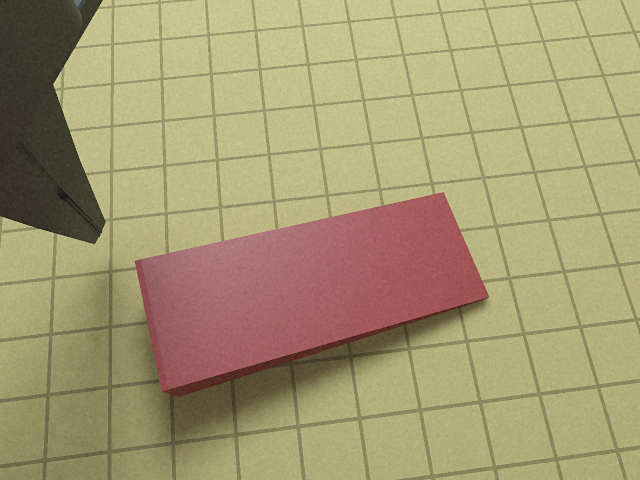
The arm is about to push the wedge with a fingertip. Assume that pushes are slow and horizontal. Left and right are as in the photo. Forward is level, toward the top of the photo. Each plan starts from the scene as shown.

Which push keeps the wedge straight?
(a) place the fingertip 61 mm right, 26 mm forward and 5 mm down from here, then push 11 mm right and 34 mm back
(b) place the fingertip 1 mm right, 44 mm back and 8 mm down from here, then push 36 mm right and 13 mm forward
(b)
